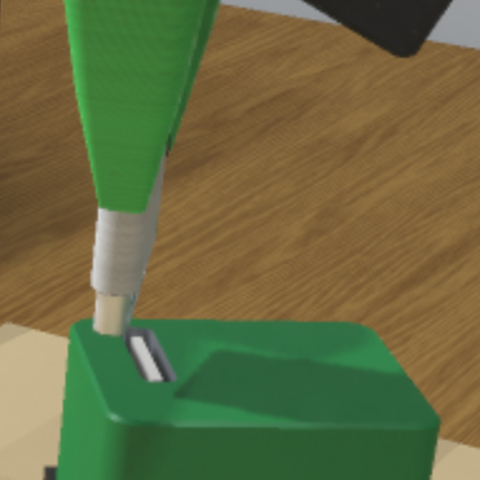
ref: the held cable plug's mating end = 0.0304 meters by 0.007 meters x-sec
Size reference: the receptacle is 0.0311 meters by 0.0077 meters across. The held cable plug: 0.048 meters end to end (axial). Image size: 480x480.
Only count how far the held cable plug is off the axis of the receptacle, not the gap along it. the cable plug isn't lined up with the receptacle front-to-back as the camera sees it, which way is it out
forward, toward the camera
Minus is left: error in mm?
-7.0 mm
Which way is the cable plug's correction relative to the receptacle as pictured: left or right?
Right
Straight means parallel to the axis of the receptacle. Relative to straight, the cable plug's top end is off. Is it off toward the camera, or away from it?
toward
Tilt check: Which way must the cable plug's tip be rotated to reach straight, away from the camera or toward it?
The tip must be rotated 8° toward the camera.
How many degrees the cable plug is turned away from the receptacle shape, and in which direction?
18° clockwise
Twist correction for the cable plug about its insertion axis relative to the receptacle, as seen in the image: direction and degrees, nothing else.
counterclockwise 18°
